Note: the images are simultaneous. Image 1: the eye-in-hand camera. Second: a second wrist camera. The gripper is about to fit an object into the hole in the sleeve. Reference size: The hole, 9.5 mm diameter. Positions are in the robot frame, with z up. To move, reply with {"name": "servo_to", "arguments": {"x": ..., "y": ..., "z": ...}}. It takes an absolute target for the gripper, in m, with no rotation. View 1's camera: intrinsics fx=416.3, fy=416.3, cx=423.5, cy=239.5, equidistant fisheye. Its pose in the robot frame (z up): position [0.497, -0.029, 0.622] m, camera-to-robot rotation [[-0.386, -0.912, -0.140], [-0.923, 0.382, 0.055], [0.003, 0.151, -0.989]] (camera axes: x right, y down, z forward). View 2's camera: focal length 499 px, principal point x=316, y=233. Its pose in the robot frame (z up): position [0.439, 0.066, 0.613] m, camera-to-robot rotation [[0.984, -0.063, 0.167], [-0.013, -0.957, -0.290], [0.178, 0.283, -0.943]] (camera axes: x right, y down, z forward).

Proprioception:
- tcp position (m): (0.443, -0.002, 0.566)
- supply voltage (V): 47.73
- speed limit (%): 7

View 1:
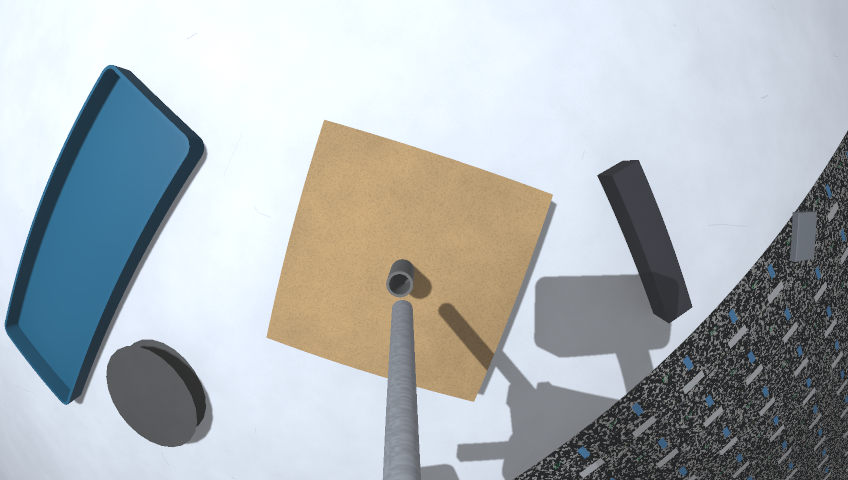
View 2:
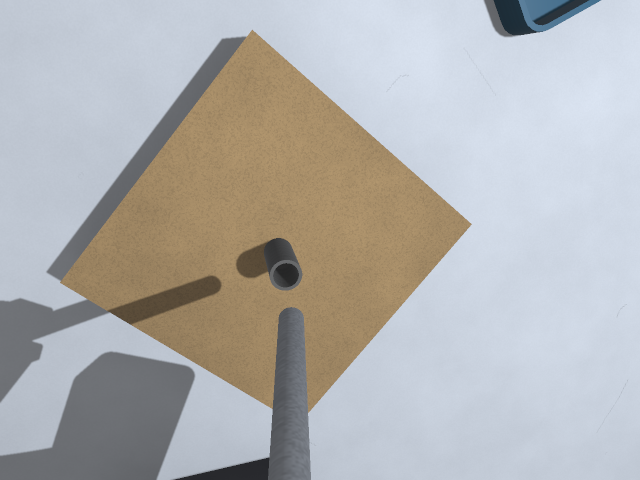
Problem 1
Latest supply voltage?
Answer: 47.73 V
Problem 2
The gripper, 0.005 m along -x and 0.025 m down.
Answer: {"name": "servo_to", "arguments": {"x": 0.438, "y": -0.002, "z": 0.541}}
